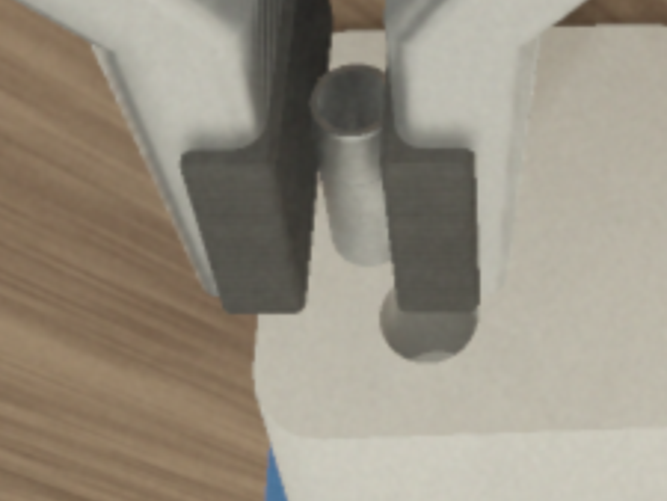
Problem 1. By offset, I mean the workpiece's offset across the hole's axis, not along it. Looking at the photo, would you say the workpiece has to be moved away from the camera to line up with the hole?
No
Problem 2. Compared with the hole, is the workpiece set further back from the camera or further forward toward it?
Further back
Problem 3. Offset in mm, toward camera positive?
-2.8 mm
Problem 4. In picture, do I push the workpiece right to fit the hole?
Yes
